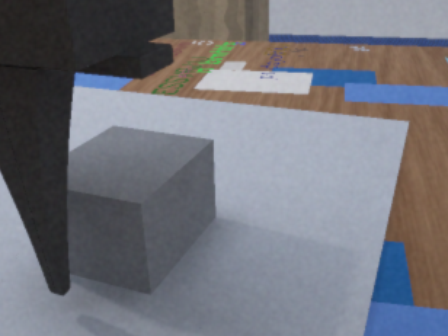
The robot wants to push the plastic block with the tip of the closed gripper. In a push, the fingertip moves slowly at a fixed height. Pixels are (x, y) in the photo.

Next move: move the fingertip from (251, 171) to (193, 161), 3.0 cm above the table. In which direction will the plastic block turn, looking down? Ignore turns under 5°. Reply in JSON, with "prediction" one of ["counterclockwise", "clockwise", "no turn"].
{"prediction": "counterclockwise"}
